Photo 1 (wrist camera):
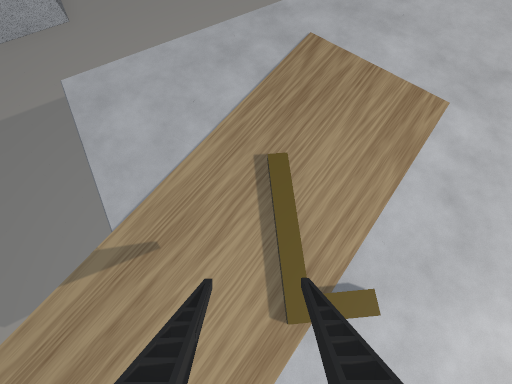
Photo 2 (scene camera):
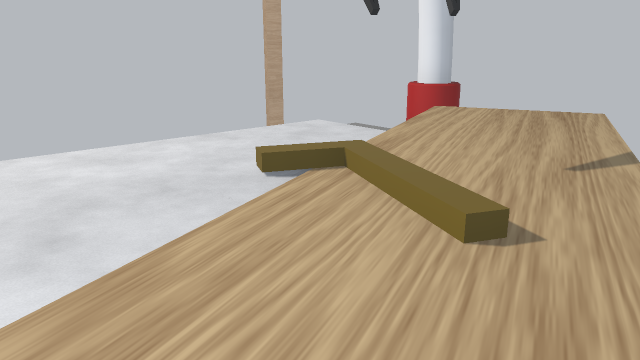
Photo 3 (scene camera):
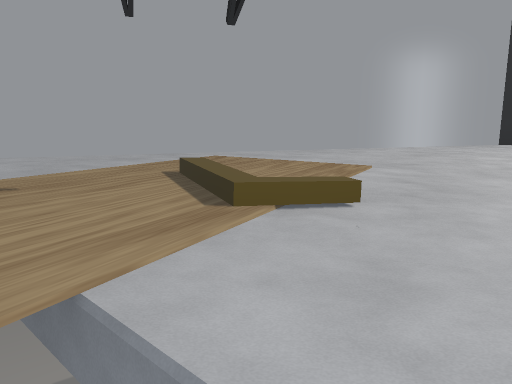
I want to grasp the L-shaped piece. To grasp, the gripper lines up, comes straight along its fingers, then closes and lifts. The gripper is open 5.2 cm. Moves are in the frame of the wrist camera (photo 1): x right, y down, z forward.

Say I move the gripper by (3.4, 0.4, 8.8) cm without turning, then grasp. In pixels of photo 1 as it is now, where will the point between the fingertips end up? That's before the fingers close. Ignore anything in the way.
(293, 254)

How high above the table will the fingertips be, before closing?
2.0 cm

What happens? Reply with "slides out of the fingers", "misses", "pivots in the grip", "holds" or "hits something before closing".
misses

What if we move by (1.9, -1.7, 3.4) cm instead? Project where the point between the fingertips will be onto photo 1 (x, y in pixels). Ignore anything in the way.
(283, 243)

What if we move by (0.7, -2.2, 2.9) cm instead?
(267, 237)
